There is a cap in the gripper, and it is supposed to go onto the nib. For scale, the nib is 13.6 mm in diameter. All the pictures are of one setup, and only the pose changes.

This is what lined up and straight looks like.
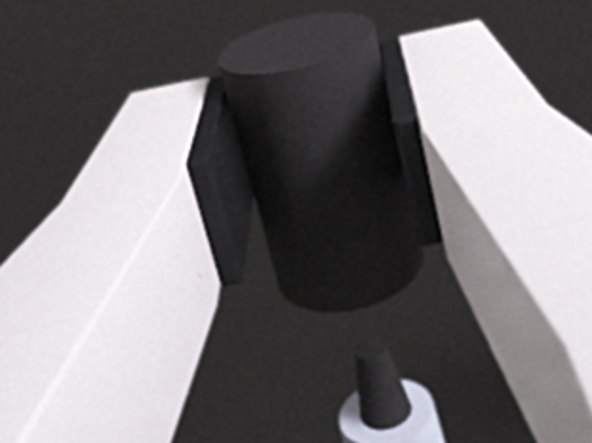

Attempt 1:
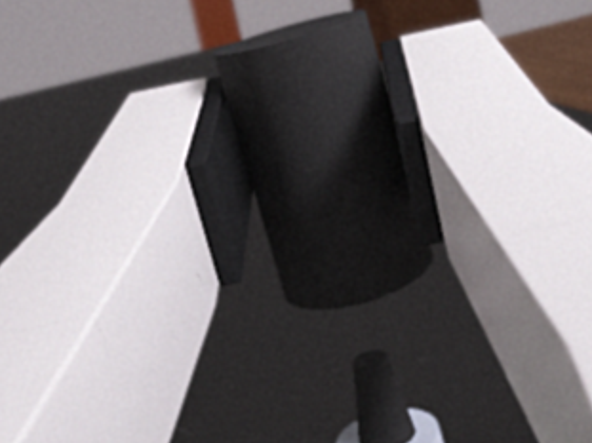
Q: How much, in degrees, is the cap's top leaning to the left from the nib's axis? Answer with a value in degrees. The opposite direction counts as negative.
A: 3
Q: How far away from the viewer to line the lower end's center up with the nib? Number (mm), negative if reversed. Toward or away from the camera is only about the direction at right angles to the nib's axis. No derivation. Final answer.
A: -2.3
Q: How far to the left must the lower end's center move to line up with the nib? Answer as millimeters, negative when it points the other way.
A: 0.8
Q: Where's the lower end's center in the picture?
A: [358, 275]
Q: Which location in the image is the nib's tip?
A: [369, 358]
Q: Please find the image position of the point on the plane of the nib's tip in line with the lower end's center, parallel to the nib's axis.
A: [375, 348]

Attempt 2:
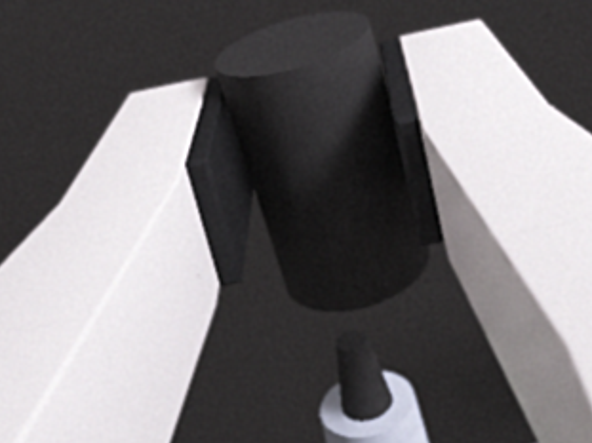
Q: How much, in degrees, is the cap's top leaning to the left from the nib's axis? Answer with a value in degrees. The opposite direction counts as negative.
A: 3
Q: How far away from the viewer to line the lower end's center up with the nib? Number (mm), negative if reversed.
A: 0.9
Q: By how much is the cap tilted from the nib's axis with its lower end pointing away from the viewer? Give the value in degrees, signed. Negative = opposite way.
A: 0
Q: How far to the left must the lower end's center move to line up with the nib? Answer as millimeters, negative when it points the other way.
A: 2.9
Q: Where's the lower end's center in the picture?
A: [357, 267]
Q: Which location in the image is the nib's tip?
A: [351, 340]
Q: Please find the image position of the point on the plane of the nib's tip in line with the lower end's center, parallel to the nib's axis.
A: [375, 338]

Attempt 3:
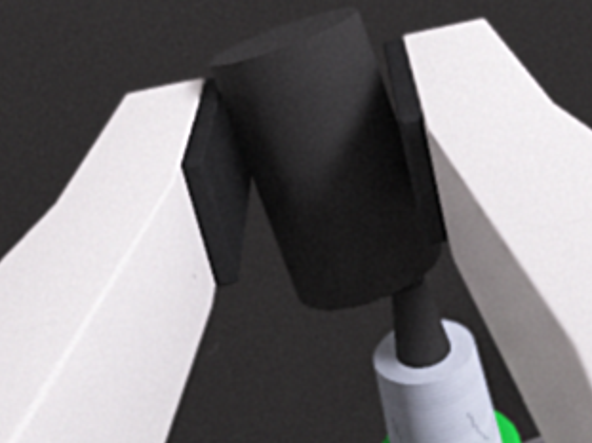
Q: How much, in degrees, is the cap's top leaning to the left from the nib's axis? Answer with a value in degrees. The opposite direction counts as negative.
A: 6
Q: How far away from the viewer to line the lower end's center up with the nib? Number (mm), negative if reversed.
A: -1.3
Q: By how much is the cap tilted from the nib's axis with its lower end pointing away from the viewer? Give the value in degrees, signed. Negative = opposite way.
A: -9
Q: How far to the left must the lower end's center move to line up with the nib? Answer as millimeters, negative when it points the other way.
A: -3.9
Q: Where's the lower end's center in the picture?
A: [370, 271]
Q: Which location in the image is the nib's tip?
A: [407, 281]
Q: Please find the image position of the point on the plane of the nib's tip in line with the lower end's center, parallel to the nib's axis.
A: [373, 283]

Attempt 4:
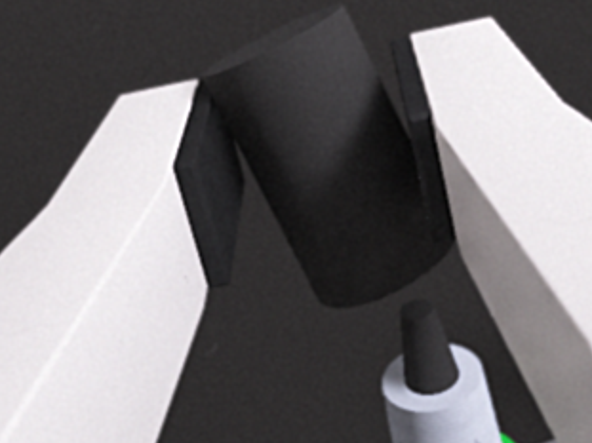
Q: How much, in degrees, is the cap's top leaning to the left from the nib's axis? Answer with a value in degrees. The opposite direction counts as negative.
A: 14
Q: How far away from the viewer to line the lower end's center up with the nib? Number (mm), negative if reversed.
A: -1.4
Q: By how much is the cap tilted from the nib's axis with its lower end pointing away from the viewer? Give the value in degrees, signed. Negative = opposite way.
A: -11
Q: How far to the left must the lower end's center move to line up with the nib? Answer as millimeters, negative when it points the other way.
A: -2.2
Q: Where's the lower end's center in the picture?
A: [387, 264]
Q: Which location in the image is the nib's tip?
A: [416, 309]
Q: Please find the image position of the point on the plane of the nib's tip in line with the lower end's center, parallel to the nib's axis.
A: [396, 306]

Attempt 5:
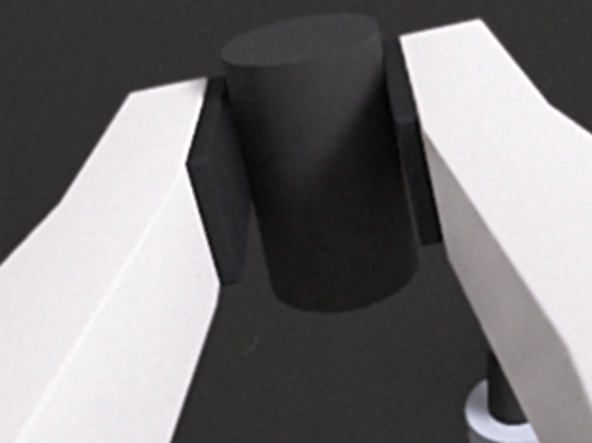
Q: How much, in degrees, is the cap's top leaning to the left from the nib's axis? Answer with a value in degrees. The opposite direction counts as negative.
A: -2
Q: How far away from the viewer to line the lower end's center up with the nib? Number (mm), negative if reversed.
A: -3.9
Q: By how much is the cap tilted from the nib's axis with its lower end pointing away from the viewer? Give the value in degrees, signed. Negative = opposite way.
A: -5
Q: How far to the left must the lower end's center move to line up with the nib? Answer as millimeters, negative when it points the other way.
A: -16.8
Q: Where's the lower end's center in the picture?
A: [344, 272]
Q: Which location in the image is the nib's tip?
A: [502, 342]
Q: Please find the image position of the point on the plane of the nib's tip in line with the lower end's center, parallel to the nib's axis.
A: [364, 350]
